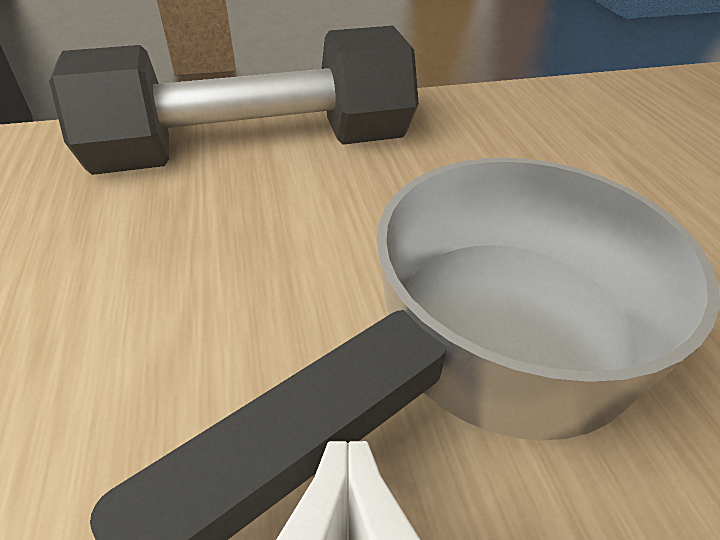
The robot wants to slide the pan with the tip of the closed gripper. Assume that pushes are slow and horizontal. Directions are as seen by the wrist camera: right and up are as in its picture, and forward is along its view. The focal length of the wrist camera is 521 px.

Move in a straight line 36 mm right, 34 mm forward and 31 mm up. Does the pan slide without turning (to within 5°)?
Yes.

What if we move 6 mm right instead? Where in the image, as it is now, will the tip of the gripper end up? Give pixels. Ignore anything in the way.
[372, 484]

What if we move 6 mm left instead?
[325, 484]
